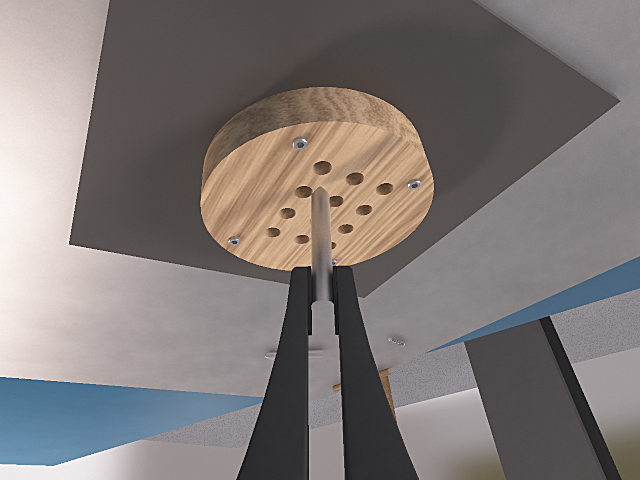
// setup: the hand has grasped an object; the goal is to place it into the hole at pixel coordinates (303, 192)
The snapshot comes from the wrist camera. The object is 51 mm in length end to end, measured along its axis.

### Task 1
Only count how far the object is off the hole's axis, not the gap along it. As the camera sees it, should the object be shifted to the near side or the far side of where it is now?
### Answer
the far side
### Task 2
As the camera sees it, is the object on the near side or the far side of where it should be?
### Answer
the near side
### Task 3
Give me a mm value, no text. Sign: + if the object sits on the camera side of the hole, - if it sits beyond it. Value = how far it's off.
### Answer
3
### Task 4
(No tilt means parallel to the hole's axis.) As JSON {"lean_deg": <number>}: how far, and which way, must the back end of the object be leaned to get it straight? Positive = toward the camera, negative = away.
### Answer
{"lean_deg": -2.3}
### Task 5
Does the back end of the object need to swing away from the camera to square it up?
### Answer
Yes
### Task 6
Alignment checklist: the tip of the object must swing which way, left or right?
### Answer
left
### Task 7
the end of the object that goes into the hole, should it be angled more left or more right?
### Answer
left
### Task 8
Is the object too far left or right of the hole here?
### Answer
right
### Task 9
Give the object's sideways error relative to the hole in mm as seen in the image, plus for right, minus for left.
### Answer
+7 mm
